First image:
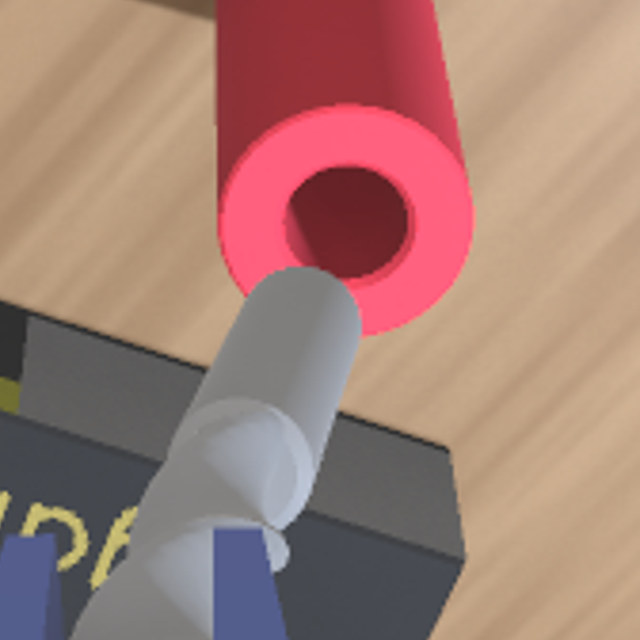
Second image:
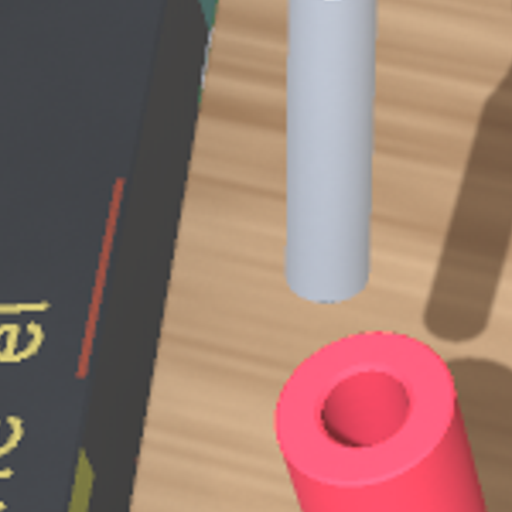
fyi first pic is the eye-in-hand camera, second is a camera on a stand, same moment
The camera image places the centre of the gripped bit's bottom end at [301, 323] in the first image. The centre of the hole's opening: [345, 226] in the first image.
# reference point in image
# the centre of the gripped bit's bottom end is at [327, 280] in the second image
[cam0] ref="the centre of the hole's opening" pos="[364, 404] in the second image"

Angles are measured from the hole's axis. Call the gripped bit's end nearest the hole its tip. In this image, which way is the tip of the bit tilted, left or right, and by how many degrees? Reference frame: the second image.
Left, 13 degrees

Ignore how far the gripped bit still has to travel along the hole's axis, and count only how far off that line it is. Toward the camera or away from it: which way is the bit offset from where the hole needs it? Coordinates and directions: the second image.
Away

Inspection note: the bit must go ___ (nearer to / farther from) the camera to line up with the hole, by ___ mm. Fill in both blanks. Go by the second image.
Nearer to, 3.8 mm

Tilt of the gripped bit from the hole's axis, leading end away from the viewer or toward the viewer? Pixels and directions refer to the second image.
Toward

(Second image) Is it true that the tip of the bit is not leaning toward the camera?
No
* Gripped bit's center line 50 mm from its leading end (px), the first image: [216, 524]
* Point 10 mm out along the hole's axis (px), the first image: [351, 283]
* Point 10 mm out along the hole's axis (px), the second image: [347, 348]
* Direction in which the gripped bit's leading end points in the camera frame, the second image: [-0.09, 0.87, 0.49]
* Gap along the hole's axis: 16.8 mm
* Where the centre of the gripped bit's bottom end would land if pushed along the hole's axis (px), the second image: [356, 377]
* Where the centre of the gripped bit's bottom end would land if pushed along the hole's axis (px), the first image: [295, 224]
